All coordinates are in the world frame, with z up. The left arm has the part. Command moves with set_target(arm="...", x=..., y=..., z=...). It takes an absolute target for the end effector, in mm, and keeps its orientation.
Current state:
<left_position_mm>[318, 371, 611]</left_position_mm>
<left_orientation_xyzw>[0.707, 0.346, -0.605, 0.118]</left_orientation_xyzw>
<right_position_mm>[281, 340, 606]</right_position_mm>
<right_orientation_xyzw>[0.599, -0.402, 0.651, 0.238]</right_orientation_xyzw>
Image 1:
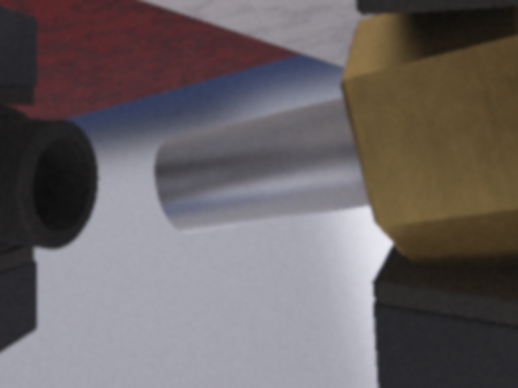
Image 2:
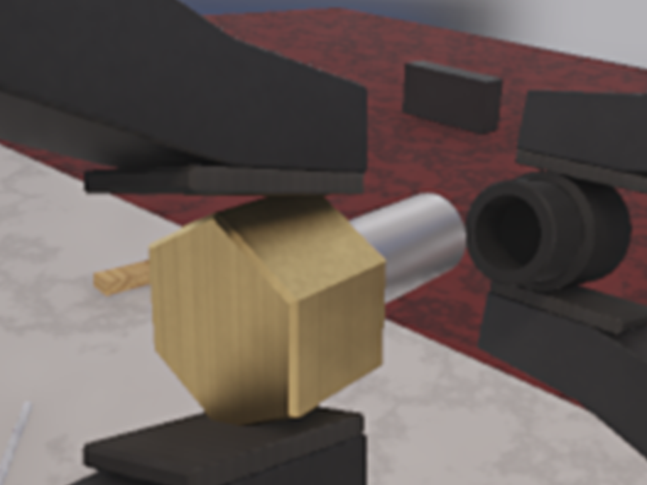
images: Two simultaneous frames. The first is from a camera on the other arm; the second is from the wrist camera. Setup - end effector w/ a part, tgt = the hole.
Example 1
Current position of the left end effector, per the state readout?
[318, 371, 611]
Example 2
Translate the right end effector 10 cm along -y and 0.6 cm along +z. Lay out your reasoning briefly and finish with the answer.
Now at [281, 340, 606]
Move by [0, -100, 6]
x: 281 + 0 = 281
y: 340 - 100 = 240
z: 606 + 6 = 612
So: set_target(arm="right", x=281, y=240, z=612)
